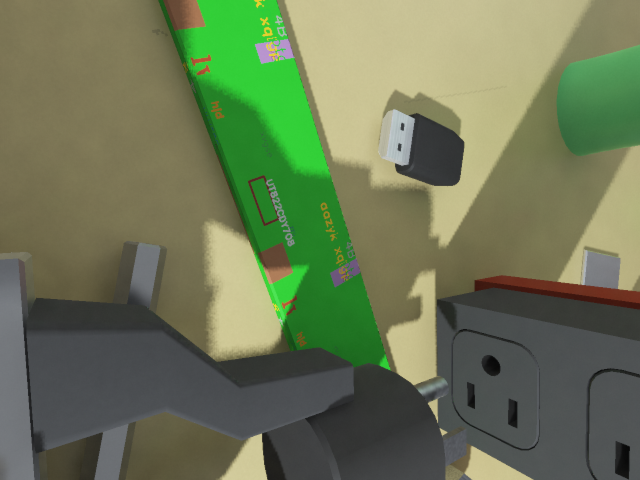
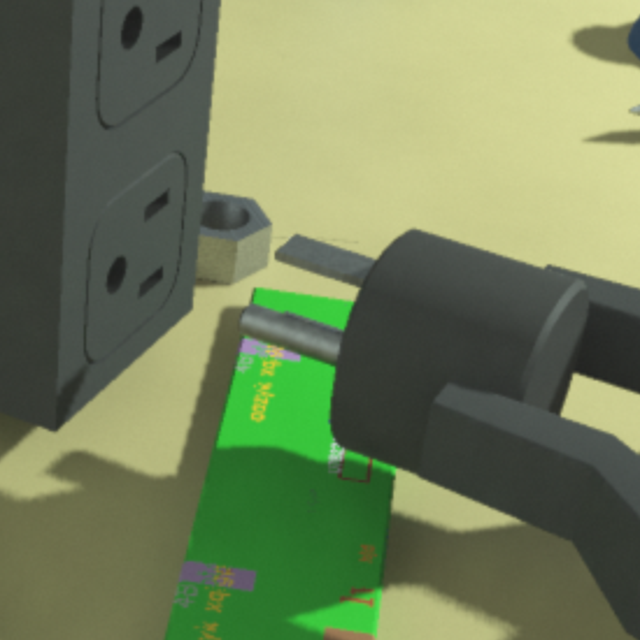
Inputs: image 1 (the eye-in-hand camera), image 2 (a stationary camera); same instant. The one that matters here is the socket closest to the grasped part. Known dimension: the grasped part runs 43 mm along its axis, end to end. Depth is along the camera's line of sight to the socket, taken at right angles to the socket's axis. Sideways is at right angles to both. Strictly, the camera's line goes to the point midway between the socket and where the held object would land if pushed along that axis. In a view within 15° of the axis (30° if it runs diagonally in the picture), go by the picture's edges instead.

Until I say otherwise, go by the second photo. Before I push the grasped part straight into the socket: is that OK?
Yes. It's lined up and straight, so slide it straight in.
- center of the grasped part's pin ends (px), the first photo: (442, 408)
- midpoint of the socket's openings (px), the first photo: (490, 386)
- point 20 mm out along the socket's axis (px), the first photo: (443, 406)
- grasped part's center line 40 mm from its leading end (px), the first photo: (306, 470)
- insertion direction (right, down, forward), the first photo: [0.84, -0.05, 0.55]
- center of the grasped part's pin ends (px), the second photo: (262, 300)
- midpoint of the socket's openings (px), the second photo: (136, 258)
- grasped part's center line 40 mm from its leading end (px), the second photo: (528, 389)
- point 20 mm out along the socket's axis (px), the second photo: (259, 299)
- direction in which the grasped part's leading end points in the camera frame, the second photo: [-0.88, -0.35, 0.33]
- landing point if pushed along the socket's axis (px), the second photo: (137, 258)
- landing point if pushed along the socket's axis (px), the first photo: (490, 386)
